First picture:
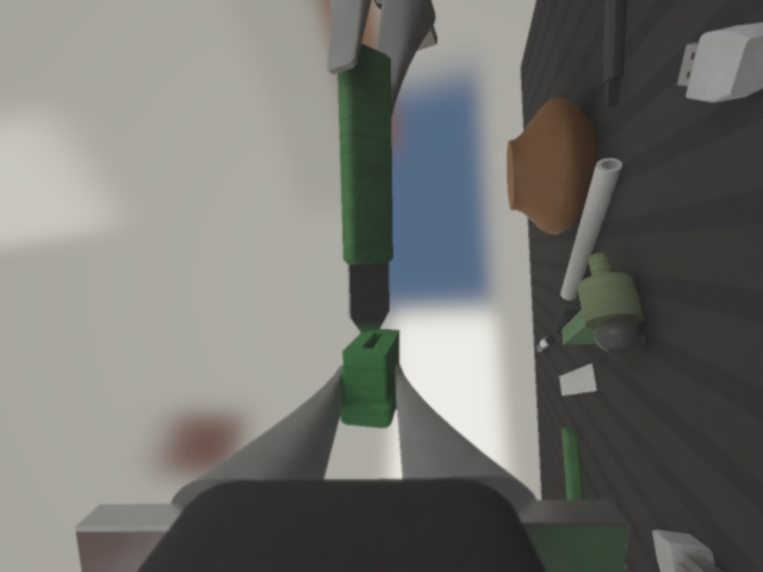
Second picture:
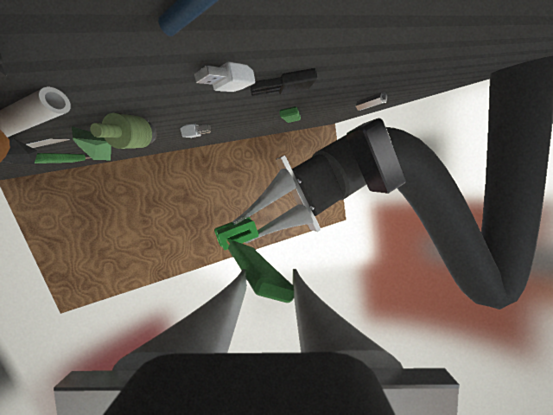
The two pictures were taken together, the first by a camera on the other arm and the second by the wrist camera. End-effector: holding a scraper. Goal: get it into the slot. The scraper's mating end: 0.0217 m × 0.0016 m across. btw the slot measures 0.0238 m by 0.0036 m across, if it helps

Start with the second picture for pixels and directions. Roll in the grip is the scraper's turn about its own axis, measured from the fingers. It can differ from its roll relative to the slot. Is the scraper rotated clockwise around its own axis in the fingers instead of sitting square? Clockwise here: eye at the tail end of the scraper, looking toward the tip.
Yes
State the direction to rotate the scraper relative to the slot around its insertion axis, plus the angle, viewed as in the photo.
counterclockwise, 41°
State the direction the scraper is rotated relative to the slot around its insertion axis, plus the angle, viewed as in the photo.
clockwise, 41°
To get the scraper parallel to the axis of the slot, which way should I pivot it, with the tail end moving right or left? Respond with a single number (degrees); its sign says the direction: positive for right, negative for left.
0
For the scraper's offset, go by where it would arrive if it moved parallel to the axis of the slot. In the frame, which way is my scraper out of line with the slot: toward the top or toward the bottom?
bottom
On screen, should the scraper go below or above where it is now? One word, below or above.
above
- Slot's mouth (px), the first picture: (374, 339)
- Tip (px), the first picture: (370, 331)
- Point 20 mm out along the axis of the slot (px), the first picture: (373, 293)
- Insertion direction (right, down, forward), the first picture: [0.02, 0.99, 0.11]
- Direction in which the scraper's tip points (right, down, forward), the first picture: [0.02, 0.99, 0.11]
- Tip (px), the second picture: (235, 241)
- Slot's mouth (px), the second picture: (239, 235)
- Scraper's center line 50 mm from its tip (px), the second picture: (246, 255)
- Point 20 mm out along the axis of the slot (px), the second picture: (243, 239)
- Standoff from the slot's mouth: 2.1 mm
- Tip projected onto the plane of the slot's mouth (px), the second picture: (234, 240)
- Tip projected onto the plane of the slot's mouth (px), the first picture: (370, 335)
